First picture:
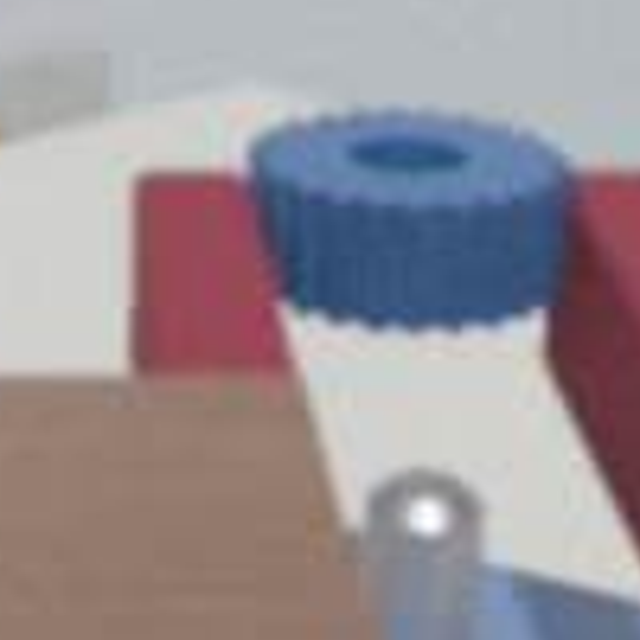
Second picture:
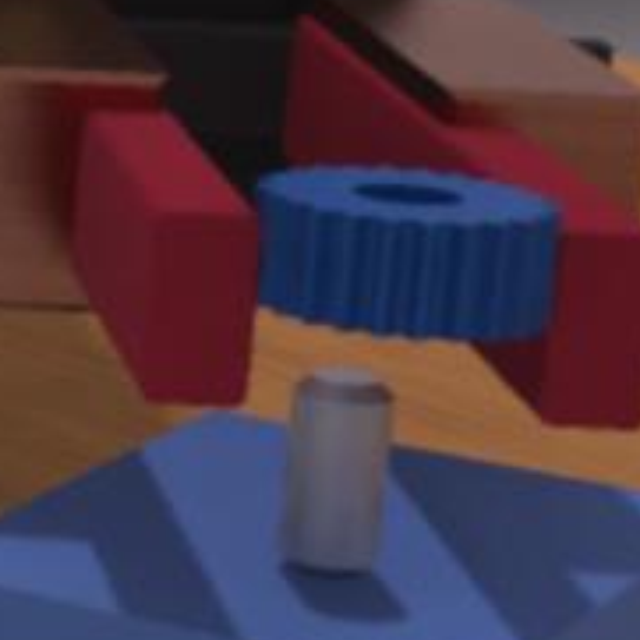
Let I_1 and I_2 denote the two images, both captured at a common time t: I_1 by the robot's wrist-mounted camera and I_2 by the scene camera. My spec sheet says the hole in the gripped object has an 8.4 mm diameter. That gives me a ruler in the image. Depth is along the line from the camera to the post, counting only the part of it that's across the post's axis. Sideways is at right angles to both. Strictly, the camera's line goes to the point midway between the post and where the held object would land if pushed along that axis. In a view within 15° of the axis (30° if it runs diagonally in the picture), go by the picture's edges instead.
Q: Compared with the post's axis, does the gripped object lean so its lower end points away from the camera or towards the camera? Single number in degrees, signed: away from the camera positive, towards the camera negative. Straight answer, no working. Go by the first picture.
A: 0
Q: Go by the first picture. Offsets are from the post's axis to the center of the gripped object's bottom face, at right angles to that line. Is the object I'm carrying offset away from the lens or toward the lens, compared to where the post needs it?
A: It's offset away from the lens.
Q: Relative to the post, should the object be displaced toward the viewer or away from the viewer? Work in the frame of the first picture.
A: Toward the viewer
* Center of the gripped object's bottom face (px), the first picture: (400, 276)
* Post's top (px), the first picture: (425, 485)
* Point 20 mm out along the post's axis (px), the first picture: (441, 209)
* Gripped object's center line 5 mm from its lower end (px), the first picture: (404, 211)
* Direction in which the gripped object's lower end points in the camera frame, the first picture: [0.00, 0.94, 0.33]
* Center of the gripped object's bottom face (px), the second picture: (395, 307)
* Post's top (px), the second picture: (345, 376)
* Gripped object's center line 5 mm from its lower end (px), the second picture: (401, 246)
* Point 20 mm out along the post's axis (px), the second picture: (369, 143)
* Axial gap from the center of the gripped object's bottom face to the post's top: 0.95 cm
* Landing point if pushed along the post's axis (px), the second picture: (383, 423)
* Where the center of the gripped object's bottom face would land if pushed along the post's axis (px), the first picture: (394, 397)
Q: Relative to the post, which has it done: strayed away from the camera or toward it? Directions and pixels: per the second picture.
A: toward
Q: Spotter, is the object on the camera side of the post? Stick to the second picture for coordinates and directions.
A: Yes
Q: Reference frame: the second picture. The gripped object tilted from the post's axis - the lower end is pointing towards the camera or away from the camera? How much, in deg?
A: 0°
